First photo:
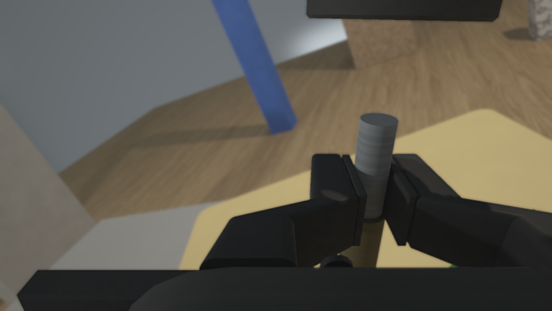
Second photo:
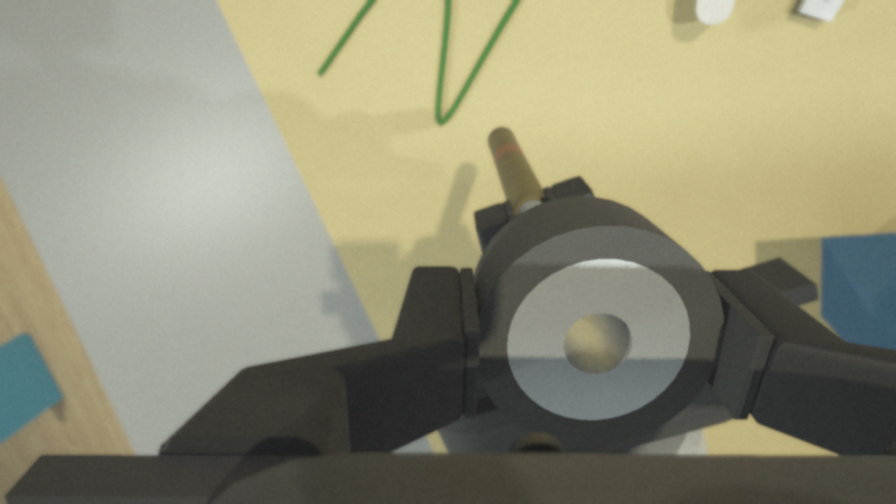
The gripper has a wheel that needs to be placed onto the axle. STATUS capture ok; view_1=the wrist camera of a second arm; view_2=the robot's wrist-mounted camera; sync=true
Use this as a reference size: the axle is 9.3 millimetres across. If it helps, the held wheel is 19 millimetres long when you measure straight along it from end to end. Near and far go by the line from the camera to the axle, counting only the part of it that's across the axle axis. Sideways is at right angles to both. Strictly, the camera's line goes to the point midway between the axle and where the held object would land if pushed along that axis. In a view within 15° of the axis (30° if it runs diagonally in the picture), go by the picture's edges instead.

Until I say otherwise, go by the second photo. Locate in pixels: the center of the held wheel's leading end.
[572, 294]
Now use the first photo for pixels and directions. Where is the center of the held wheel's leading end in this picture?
[394, 20]
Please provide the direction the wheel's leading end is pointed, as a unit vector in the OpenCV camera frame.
[-0.02, 0.92, 0.38]
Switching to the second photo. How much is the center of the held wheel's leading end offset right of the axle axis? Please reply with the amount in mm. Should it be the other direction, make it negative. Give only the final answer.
1.1
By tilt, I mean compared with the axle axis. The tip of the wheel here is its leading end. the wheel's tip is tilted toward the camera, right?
no
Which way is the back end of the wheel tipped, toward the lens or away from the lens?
Toward the lens
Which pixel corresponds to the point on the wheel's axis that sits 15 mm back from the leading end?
[591, 331]
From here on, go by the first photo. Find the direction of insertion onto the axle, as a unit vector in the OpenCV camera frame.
[0.00, 0.89, 0.46]
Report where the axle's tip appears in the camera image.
[379, 119]
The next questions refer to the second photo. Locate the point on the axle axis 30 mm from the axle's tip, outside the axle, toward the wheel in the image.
[580, 327]
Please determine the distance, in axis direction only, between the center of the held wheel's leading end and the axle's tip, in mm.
22.8 mm
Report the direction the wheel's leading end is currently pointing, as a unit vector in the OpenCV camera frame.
[0.01, -0.34, 0.94]
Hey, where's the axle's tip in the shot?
[550, 257]
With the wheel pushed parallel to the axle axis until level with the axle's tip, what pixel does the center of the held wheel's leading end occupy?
[551, 246]
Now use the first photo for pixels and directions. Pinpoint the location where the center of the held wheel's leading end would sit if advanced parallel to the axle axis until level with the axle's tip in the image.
[379, 115]
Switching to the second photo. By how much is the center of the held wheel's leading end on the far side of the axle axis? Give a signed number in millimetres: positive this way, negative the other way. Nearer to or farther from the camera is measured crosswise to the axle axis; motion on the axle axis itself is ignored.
-2.6
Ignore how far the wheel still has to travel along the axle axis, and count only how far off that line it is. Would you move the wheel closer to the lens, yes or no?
No
